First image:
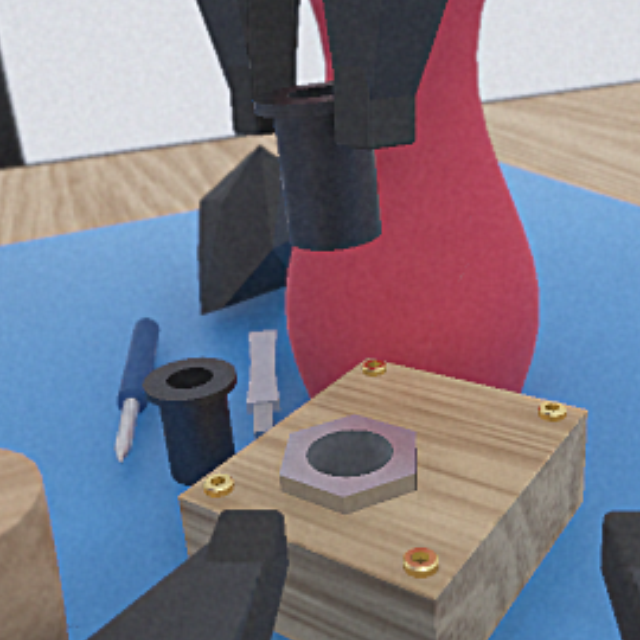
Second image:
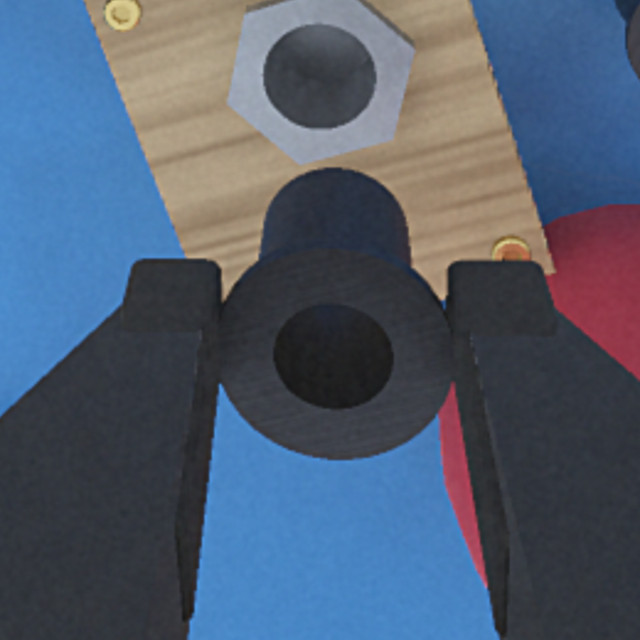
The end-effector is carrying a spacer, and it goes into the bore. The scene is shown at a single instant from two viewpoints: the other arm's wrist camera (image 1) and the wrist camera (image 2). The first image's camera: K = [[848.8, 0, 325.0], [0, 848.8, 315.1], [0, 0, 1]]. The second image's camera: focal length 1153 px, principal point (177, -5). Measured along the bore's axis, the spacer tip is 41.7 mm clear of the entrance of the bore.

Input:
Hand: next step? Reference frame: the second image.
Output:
Shift the spacer 4 mm left and 3 mm closer to the camera. Then push it straight in.
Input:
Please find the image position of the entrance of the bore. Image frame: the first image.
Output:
(349, 452)
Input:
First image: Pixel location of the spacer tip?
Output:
(335, 235)
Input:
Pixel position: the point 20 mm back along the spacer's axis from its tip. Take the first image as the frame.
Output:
(322, 121)
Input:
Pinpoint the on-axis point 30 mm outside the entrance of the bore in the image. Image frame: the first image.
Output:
(338, 306)
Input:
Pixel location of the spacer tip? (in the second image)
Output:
(335, 234)
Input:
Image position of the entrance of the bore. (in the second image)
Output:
(319, 77)
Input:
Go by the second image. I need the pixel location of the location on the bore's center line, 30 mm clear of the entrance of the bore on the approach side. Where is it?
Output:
(309, 164)
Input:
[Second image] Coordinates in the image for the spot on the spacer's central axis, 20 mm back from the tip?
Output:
(333, 328)
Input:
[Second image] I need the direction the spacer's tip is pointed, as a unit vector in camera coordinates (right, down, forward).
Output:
[0.14, -0.26, 0.96]
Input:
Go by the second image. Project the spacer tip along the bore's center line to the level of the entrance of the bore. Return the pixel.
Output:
(342, 97)
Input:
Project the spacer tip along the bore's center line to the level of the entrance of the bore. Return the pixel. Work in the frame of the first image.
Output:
(351, 439)
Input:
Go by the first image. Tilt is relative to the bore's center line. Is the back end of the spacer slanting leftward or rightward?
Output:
It slants leftward.
